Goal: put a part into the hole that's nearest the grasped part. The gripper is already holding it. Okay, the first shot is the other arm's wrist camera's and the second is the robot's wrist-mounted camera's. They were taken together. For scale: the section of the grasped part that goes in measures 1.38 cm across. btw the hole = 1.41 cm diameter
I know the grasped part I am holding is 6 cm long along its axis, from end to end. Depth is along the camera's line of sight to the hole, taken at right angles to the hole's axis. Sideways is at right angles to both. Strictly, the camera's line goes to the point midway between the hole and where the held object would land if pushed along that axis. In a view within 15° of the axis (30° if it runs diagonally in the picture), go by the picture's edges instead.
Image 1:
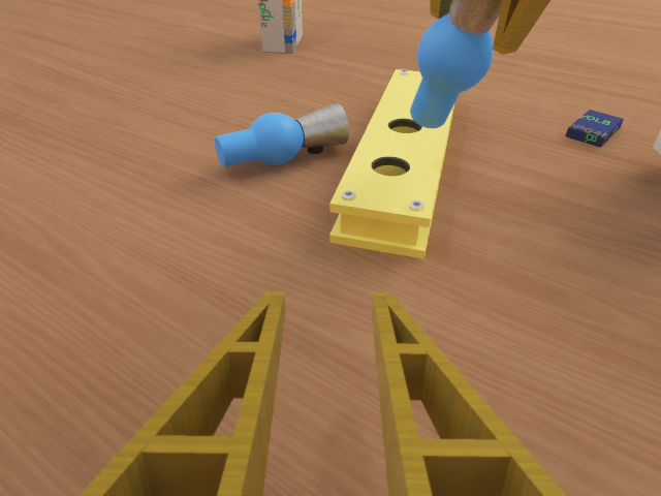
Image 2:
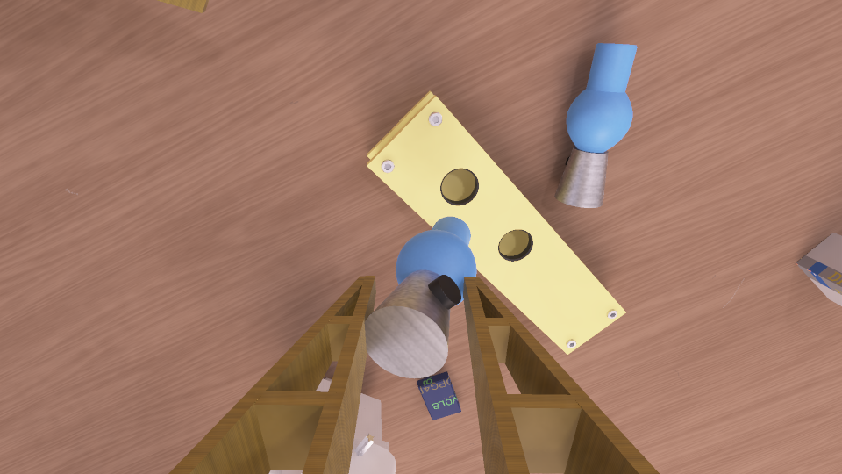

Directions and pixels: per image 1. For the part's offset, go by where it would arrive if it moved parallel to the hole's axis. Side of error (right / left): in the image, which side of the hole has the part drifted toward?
Right

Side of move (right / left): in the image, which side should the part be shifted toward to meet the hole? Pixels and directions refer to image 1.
Left

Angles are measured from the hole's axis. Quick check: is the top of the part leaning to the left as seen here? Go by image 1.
No.

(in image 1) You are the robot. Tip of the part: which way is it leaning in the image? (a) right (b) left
b

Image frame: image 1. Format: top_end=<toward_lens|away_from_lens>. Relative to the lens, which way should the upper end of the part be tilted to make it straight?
top_end=away_from_lens

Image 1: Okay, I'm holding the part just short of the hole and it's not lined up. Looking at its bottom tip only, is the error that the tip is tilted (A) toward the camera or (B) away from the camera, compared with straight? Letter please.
B

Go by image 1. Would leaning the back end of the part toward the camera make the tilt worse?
Yes
